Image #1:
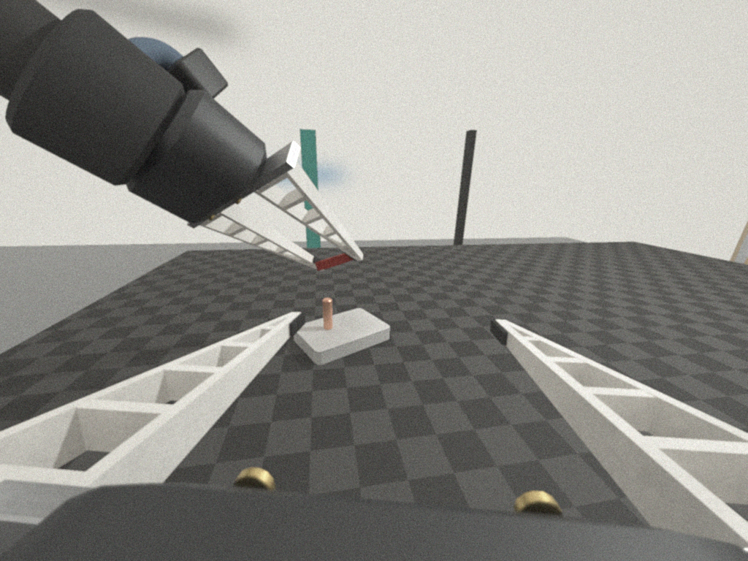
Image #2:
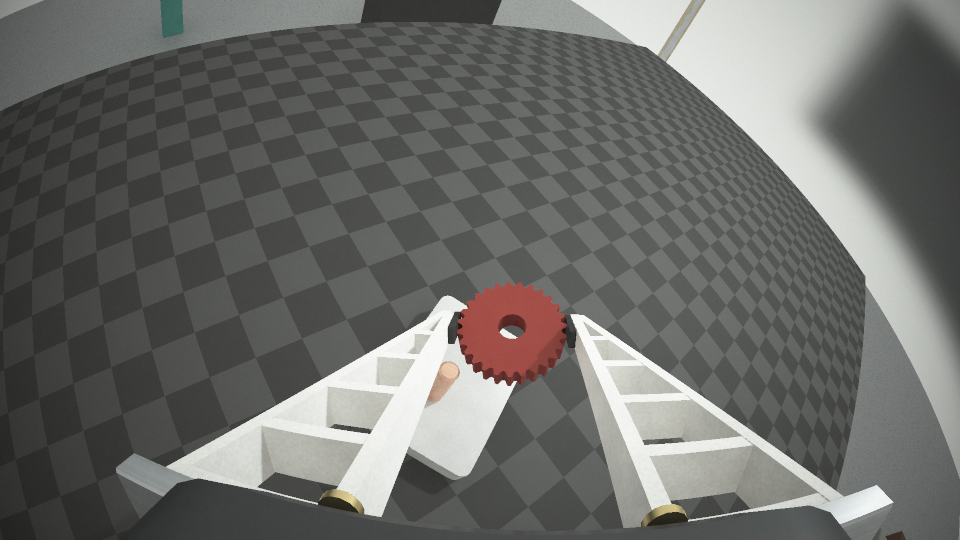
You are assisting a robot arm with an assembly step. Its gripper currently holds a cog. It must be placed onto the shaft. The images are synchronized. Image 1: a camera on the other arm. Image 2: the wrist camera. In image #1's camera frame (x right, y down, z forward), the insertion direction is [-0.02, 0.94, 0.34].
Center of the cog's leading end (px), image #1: (336, 264)
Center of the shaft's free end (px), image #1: (327, 299)
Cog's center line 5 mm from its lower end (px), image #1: (335, 259)
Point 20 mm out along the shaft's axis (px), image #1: (326, 280)
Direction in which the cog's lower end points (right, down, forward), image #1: [0.29, 0.94, 0.14]
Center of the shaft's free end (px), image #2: (449, 370)
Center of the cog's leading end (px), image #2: (511, 337)
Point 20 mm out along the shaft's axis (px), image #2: (463, 351)
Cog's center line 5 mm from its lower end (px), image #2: (512, 330)
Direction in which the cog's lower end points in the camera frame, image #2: [0.05, 0.62, 0.78]
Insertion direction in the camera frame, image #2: [-0.32, 0.57, 0.76]
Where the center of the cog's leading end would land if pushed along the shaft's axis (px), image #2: (478, 374)
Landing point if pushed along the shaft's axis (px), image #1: (337, 301)

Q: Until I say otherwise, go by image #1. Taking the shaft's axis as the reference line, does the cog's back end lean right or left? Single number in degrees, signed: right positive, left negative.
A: -16

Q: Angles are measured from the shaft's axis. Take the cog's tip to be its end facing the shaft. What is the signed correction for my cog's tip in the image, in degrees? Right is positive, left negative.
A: -16°

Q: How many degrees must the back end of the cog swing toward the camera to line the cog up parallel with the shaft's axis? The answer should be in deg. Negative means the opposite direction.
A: 14

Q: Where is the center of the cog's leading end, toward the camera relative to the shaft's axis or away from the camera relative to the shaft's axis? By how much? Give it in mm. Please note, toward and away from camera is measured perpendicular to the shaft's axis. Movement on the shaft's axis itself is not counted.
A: Toward, 7.5 mm

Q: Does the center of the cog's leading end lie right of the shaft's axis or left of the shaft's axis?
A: Right

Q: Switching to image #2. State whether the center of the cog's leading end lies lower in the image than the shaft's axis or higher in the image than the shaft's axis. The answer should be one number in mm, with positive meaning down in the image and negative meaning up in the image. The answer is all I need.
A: 0.3
